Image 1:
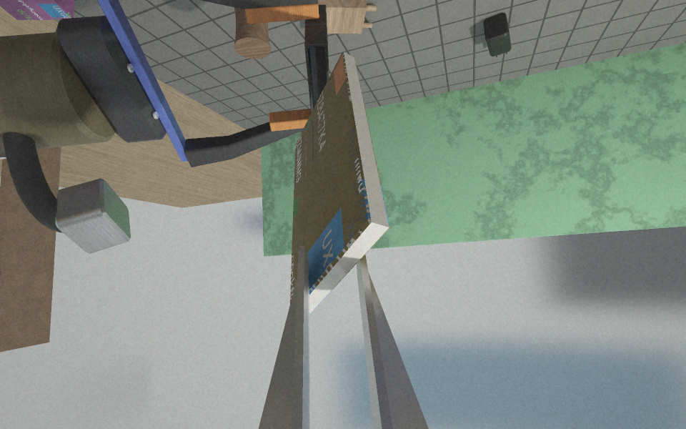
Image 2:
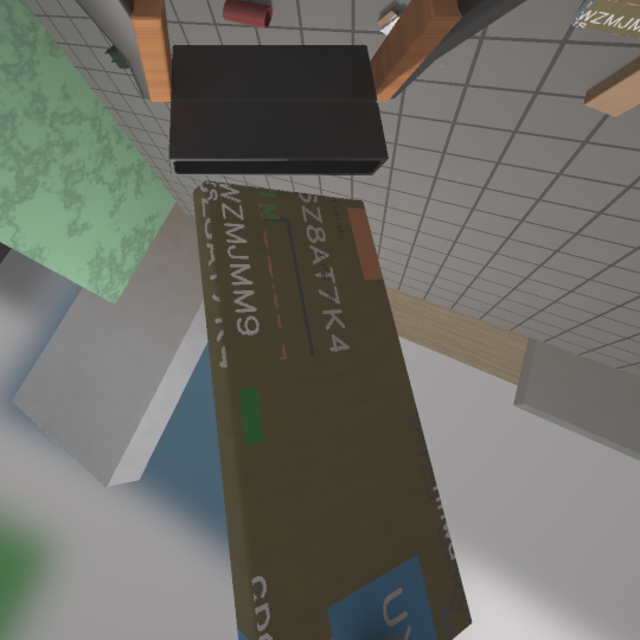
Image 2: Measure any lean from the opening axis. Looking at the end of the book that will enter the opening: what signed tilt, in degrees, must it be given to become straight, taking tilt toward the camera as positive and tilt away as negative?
-2°
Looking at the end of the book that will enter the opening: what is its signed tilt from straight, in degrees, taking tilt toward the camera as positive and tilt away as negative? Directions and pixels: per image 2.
2°
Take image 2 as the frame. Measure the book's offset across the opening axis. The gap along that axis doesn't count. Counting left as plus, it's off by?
-3 mm
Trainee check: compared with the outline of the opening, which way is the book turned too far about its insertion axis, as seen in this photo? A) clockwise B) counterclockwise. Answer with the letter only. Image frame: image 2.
A
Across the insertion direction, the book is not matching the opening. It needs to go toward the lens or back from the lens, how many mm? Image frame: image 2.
Toward the lens, 2 mm.
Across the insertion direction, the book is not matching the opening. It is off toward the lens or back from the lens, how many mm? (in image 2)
Back from the lens, 2 mm.
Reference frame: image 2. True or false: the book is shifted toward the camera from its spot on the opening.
False
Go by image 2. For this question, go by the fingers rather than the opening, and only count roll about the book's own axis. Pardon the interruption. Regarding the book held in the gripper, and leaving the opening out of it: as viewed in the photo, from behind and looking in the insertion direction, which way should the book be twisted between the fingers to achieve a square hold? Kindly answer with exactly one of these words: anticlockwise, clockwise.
anticlockwise
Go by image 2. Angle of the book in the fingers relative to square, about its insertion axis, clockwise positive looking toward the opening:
+28°
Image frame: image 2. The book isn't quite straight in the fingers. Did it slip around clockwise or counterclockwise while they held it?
It slipped around clockwise, 28 degrees.
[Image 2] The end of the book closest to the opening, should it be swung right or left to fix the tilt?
It should be swung right.
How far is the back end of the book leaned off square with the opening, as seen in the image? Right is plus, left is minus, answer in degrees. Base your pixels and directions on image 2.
5°
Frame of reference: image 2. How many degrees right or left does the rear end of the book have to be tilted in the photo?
5° left.
